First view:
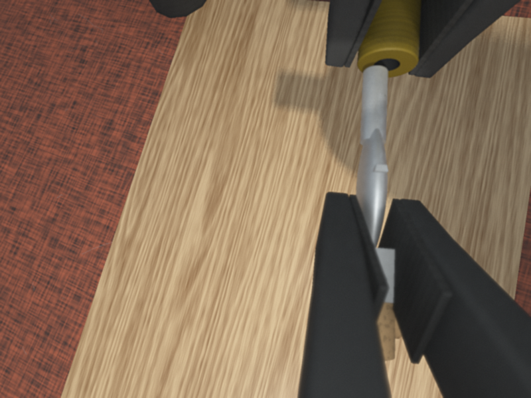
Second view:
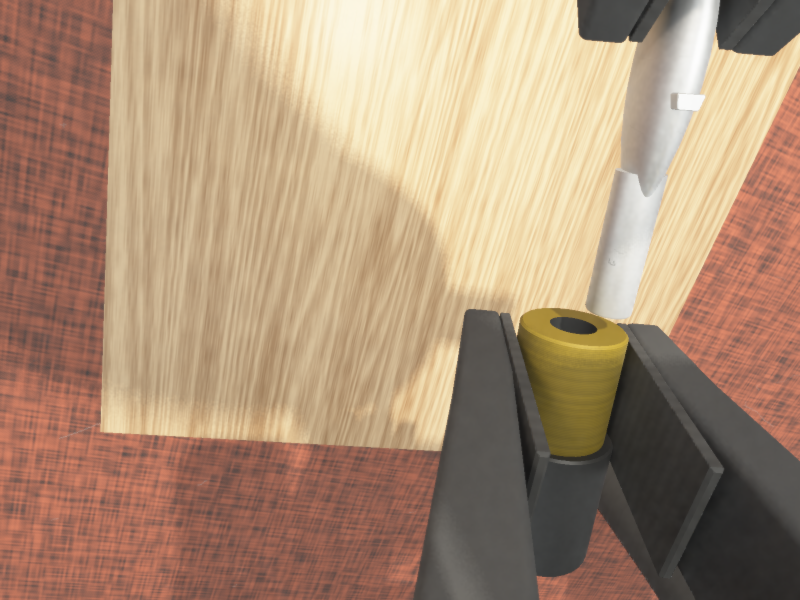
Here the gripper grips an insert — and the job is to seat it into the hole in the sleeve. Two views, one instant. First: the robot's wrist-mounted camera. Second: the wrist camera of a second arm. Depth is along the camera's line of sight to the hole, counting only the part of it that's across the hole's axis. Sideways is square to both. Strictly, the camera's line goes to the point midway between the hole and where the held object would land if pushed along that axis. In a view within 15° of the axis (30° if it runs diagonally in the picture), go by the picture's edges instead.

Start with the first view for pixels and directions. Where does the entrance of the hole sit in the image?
(386, 65)
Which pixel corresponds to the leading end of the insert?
(375, 71)
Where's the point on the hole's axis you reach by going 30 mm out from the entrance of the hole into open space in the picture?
(380, 168)
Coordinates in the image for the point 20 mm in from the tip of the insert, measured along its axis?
(372, 141)
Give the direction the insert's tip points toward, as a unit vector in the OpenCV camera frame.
[0.09, -0.98, 0.17]
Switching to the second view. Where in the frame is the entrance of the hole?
(573, 325)
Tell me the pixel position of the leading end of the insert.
(607, 310)
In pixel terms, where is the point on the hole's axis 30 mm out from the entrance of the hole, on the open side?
(614, 122)
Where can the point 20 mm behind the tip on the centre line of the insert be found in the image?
(640, 175)
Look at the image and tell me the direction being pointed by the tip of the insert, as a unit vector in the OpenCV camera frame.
[-0.07, 0.92, 0.39]
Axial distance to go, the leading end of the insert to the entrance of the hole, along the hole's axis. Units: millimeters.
4 mm
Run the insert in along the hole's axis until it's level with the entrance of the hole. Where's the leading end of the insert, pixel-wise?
(602, 332)
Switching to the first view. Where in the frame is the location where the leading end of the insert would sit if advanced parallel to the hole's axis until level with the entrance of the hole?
(376, 59)
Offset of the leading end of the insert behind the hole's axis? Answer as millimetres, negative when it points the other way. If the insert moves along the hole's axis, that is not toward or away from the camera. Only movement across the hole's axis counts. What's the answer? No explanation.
-3
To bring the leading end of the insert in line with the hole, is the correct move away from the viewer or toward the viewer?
Away
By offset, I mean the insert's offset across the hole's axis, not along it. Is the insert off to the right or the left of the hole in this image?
The left
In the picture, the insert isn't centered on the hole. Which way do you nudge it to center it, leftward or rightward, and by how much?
Rightward, 3 mm
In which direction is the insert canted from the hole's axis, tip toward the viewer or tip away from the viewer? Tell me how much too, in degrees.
Away, 3 deg
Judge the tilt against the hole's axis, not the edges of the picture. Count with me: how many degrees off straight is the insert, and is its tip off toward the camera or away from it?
3 degrees, away from the camera.
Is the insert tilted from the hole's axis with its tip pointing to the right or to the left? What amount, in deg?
Left, 1 deg
